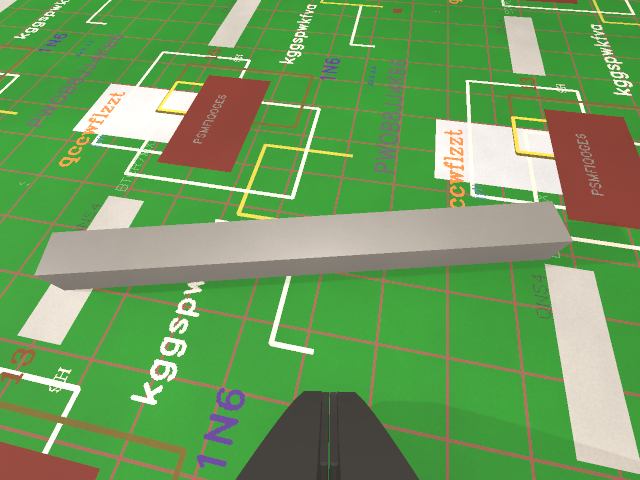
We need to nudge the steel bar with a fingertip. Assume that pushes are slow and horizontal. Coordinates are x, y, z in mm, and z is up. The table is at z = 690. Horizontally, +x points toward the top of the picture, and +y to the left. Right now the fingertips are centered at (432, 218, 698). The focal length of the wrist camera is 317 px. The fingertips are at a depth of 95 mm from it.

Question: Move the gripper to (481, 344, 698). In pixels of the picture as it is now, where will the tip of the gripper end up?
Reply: (2, 259)

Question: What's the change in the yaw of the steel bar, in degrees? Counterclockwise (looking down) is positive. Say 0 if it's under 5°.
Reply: 0

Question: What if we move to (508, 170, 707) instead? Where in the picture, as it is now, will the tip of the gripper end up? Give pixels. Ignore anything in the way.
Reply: (447, 181)

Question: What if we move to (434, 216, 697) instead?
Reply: (333, 393)

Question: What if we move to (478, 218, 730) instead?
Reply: (327, 214)
